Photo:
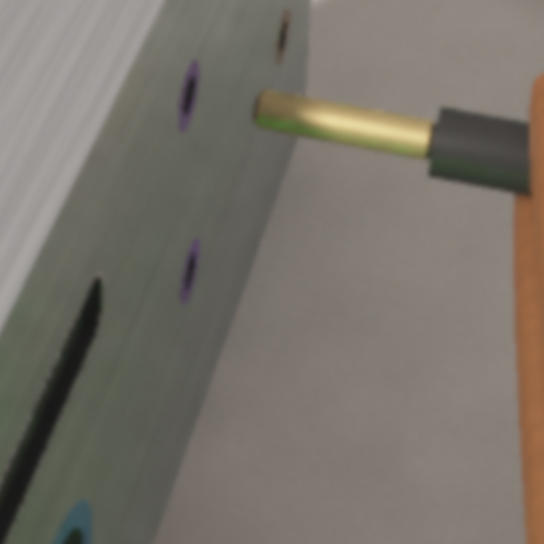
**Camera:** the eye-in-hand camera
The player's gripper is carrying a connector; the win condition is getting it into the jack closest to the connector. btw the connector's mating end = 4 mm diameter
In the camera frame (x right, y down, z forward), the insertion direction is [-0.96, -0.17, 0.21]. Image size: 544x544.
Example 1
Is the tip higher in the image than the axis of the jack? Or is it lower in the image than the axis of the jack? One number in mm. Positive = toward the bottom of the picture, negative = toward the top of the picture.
-0.1

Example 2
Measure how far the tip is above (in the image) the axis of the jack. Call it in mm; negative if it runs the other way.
0.1

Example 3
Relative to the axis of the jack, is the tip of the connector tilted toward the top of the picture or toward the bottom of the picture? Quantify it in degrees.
0°

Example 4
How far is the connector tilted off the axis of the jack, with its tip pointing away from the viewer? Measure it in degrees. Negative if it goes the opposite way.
0
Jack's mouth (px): (188, 95)
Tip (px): (256, 107)
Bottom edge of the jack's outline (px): (184, 116)
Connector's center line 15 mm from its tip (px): (404, 135)
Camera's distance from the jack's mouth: 17.0 cm
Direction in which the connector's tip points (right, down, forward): [-0.96, -0.17, 0.21]
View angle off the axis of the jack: 78°
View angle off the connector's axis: 80°
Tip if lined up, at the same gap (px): (255, 108)
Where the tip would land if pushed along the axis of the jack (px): (188, 95)
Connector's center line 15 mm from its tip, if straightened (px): (404, 135)
